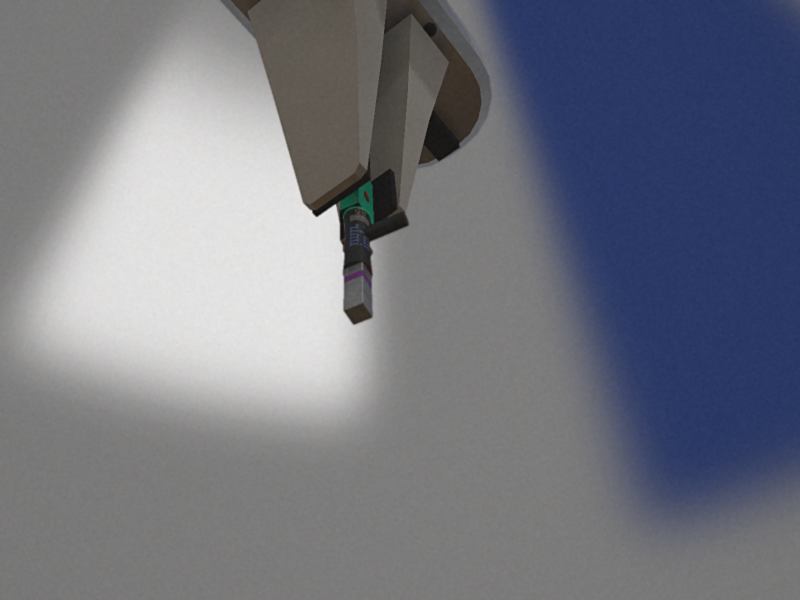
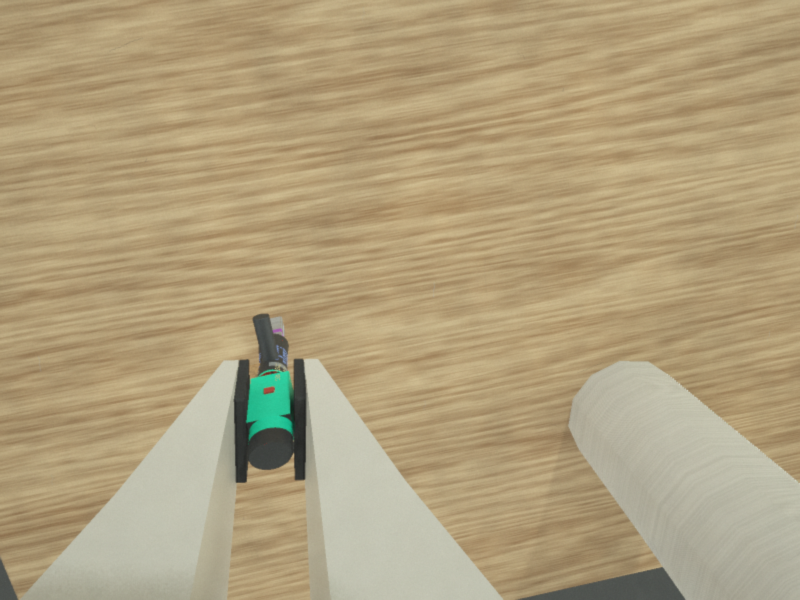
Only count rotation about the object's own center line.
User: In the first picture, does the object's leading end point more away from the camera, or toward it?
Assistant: toward

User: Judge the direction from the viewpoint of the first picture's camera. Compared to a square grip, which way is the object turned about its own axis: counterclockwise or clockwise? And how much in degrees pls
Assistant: 11.7° clockwise

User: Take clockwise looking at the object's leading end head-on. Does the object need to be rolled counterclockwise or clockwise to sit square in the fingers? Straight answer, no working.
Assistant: counterclockwise

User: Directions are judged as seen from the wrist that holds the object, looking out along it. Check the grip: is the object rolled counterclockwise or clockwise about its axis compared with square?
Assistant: counterclockwise

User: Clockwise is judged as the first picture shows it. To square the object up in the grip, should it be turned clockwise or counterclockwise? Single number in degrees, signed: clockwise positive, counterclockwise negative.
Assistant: -11.7
